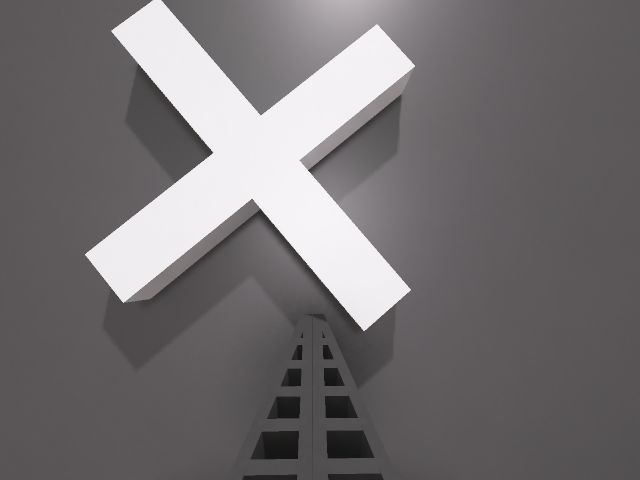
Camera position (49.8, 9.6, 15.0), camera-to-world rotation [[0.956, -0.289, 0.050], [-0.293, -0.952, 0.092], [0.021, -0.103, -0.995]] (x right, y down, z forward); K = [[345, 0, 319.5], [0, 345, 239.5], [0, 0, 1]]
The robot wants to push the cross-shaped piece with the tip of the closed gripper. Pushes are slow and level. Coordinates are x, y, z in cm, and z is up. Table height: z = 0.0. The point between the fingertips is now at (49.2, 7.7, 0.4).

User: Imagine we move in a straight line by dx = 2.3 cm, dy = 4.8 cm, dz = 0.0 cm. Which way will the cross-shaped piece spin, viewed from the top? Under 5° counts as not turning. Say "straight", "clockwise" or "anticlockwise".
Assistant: anticlockwise

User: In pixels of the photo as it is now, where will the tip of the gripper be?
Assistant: (331, 197)

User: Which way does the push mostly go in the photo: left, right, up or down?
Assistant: up

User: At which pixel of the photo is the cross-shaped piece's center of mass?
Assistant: (260, 165)
